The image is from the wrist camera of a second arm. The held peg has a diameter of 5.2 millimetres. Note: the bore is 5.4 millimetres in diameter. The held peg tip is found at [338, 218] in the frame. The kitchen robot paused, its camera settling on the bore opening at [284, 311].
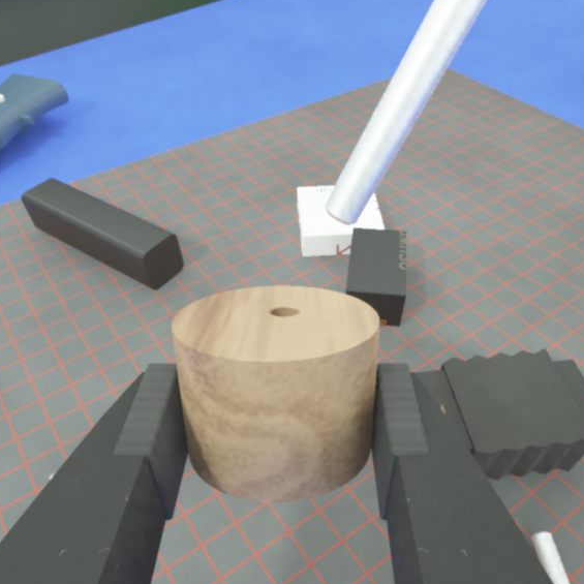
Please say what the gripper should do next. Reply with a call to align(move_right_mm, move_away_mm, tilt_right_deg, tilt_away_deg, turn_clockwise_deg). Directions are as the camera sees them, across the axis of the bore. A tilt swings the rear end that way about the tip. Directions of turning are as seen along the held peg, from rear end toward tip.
align(-8.7, 13.7, -28, 7, 0)
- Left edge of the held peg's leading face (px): [326, 211]
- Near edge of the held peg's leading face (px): [338, 221]
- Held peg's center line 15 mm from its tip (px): [396, 114]
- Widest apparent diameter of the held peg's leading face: 27 px
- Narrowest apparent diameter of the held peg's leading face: 6 px
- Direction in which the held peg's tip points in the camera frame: [-0.47, 0.74, 0.49]
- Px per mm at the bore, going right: 5.4
